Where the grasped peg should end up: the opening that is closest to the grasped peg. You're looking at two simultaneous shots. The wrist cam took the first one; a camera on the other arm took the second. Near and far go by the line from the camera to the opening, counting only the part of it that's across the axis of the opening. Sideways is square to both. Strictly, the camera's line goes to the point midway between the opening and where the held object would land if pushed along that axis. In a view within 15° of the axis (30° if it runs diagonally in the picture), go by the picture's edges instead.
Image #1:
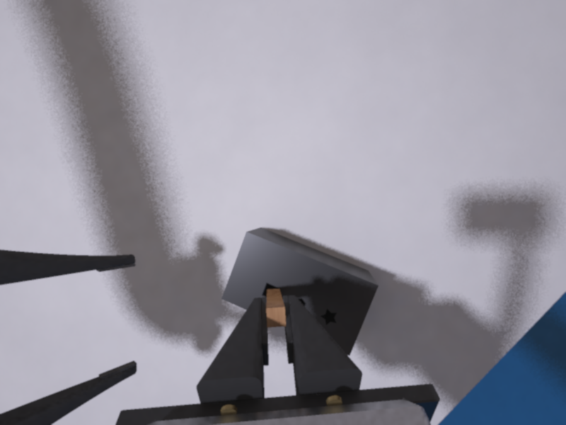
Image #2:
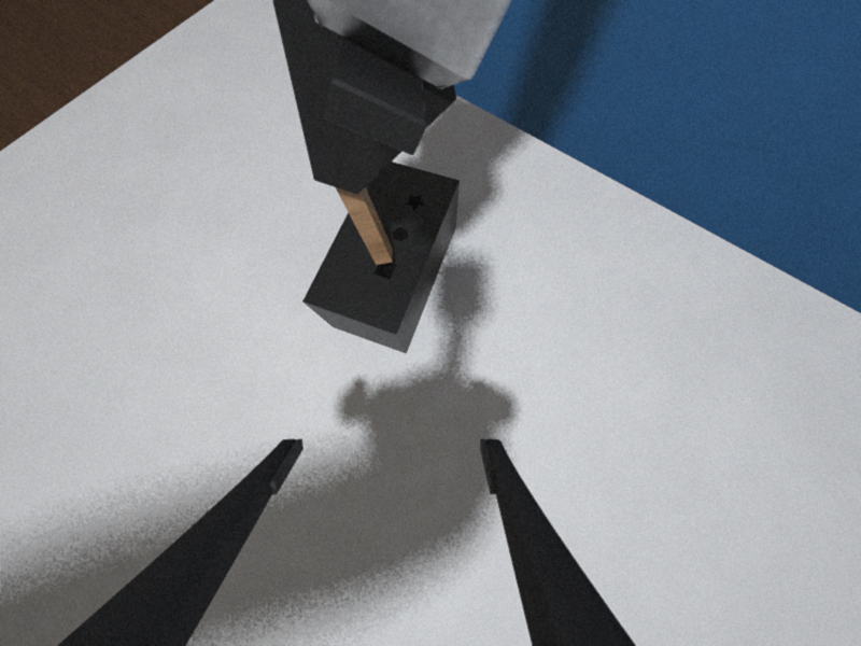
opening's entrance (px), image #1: [270, 291]
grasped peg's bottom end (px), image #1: [273, 295]
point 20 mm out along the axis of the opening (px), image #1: [264, 301]
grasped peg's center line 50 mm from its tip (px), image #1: [275, 310]
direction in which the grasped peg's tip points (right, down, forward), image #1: [-0.05, 0.13, 0.99]
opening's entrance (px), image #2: [385, 268]
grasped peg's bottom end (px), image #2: [384, 256]
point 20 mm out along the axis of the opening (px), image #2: [377, 248]
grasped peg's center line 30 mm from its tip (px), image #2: [361, 209]
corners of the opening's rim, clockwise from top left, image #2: [380, 258], [396, 263], [389, 278], [373, 273]
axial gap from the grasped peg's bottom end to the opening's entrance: 6.2 mm
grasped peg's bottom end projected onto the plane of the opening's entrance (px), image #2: [386, 262]
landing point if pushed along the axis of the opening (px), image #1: [275, 292]
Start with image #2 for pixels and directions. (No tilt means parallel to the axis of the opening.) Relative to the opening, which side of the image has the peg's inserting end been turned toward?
Right
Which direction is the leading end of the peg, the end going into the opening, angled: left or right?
right
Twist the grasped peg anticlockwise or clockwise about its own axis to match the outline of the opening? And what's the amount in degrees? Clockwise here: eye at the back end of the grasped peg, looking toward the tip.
clockwise, 25 degrees
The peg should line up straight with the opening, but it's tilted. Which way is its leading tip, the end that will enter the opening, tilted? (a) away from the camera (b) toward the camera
b
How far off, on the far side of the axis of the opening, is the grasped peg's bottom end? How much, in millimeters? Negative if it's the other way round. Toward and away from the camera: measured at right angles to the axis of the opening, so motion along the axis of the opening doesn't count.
2.9
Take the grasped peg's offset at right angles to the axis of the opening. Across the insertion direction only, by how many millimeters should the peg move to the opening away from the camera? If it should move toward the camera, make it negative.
-2.9 mm
